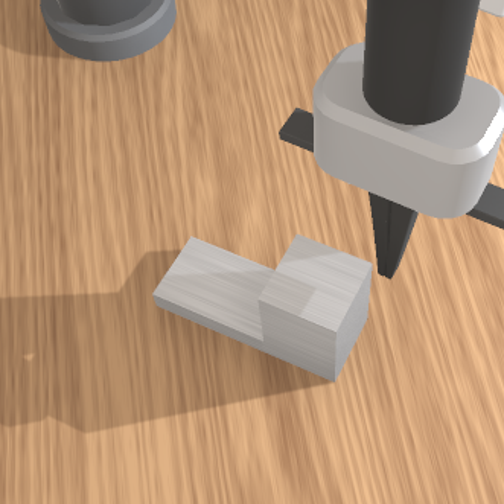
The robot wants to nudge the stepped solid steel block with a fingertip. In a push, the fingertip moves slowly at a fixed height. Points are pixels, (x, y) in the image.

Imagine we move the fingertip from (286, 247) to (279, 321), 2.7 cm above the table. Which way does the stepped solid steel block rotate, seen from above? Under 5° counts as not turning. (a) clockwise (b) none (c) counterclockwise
b
